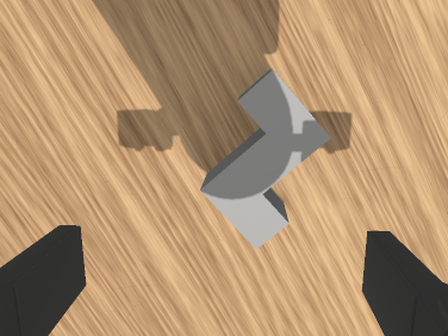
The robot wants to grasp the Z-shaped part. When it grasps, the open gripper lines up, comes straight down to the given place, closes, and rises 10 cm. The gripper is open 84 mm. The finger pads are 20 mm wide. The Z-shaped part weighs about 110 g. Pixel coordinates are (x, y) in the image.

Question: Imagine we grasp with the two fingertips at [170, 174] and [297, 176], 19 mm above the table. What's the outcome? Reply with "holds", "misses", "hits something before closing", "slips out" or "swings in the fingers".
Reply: holds
